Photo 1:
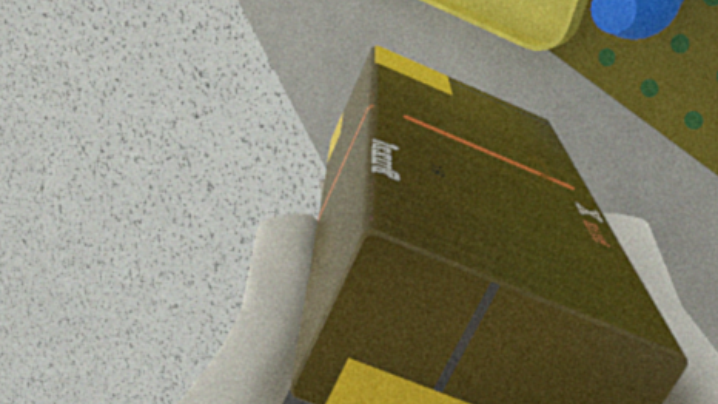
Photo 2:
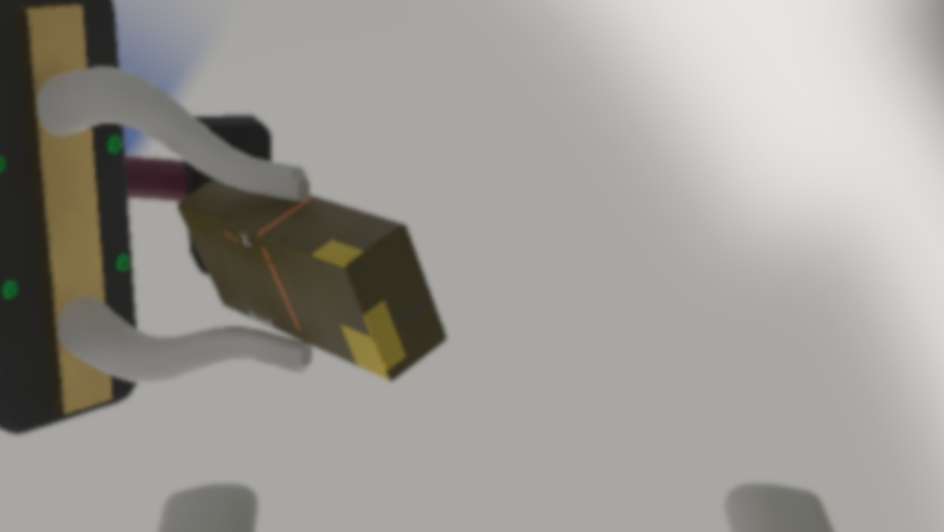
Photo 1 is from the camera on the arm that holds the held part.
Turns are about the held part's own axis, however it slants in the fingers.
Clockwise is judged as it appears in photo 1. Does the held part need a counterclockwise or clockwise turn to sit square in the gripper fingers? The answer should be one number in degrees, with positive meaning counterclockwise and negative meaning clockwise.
24
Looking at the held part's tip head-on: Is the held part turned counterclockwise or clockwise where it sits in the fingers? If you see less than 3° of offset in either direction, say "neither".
counterclockwise
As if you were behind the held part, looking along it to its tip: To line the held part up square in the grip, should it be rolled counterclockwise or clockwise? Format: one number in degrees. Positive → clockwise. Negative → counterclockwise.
-24
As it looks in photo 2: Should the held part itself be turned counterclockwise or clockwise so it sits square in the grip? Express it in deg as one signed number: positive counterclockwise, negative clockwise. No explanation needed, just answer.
-24
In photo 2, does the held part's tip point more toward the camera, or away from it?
toward
